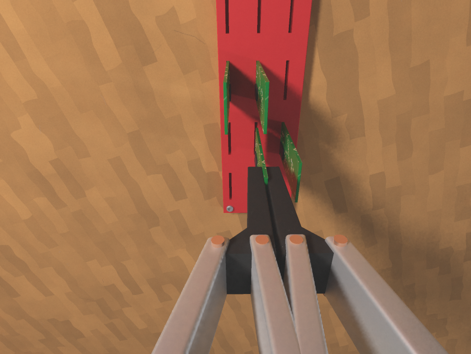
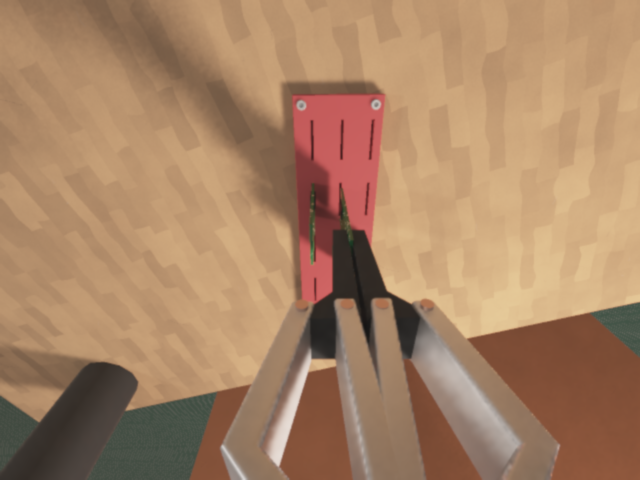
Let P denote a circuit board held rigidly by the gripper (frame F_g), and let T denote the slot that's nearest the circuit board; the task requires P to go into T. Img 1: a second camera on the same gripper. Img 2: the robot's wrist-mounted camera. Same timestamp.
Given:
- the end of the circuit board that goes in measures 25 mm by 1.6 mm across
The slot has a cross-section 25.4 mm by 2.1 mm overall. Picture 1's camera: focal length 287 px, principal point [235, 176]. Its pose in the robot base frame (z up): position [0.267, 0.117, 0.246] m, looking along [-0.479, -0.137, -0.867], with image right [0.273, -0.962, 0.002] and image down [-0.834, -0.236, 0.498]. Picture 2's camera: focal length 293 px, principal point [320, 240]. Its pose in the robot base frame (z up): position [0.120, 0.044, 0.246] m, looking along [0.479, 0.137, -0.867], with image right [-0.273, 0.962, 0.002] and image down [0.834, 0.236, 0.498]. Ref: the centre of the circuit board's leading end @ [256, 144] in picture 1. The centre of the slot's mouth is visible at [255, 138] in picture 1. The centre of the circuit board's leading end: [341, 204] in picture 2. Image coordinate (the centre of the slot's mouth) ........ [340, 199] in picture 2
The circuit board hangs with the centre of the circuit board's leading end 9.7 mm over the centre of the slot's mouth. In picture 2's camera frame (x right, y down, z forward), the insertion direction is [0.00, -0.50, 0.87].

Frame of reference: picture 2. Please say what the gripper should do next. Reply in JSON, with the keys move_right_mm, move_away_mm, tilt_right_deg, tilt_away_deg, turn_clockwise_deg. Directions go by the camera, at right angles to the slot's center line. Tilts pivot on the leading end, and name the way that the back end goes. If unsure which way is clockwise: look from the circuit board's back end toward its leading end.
{"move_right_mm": -0.1, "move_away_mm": 0.1, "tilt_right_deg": 0, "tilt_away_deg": 0, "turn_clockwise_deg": 0}
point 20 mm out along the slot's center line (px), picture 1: [257, 150]
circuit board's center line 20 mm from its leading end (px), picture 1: [258, 156]
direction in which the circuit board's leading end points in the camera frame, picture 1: [0.00, -0.49, 0.87]
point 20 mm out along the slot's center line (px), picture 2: [342, 211]
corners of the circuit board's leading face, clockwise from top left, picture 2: [340, 187], [342, 187], [341, 221], [339, 221]
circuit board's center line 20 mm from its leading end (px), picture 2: [343, 217]
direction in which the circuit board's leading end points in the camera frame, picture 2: [0.00, -0.50, 0.86]
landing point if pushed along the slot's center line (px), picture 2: [340, 199]
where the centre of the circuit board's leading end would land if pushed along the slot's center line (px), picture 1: [255, 139]
